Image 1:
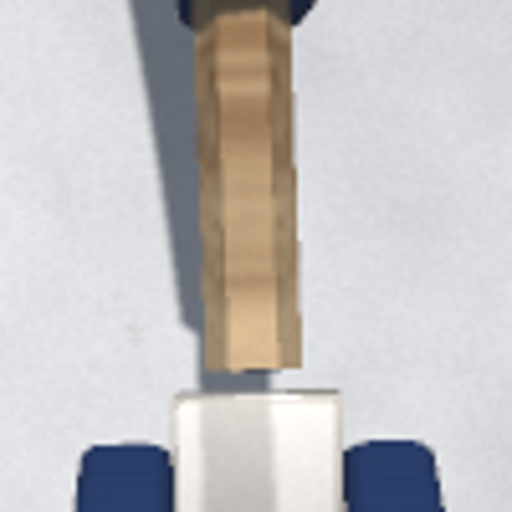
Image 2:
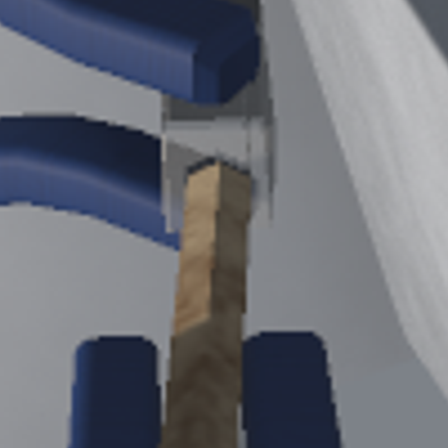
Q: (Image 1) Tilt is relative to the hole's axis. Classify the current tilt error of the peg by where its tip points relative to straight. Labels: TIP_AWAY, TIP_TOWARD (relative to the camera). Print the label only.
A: TIP_AWAY
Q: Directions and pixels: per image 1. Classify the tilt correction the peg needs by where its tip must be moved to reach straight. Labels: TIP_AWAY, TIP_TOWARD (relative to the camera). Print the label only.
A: TIP_TOWARD
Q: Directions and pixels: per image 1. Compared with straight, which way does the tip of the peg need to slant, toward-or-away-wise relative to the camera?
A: Toward the camera
